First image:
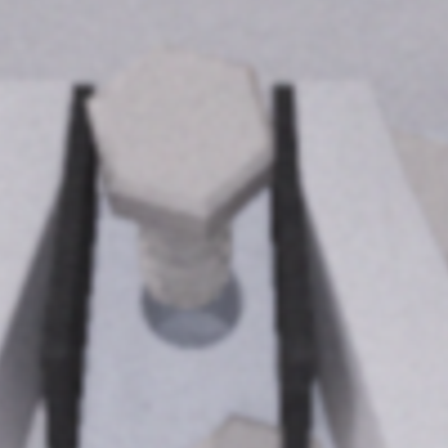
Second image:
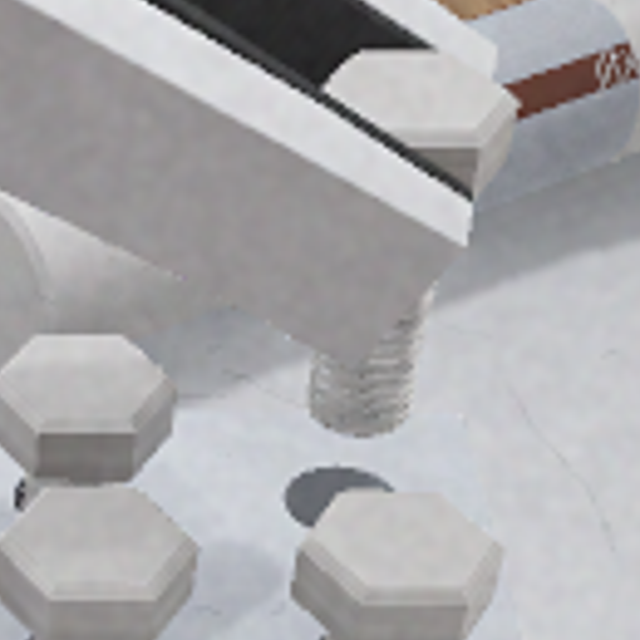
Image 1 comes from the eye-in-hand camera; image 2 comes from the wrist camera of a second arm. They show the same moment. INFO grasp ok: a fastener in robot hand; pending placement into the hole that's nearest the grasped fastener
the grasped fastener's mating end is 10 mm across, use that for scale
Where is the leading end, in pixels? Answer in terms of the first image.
[185, 265]
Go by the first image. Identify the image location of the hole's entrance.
[192, 299]
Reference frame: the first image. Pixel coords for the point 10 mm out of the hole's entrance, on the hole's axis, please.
[191, 264]
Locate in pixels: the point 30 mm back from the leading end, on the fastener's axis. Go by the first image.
[183, 138]
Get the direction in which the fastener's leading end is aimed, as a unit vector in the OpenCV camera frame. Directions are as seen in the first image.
[0.00, 0.54, 0.84]
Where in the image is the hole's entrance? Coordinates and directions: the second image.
[343, 501]
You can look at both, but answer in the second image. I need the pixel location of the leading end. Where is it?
[356, 409]
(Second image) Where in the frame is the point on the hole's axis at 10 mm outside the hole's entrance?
[359, 418]
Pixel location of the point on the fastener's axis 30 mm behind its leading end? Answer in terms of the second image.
[409, 125]
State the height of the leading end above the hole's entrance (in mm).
10.6 mm
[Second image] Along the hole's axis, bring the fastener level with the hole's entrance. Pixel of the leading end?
[339, 497]
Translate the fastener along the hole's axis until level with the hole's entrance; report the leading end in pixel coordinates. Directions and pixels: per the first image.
[186, 303]
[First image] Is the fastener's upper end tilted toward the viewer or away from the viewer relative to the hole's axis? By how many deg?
0 deg
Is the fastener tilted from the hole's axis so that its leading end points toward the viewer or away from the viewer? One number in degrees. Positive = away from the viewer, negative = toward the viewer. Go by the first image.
0
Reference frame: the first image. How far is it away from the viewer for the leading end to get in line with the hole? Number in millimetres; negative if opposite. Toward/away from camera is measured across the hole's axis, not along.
0.4
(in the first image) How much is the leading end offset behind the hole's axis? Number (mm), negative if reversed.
-0.4
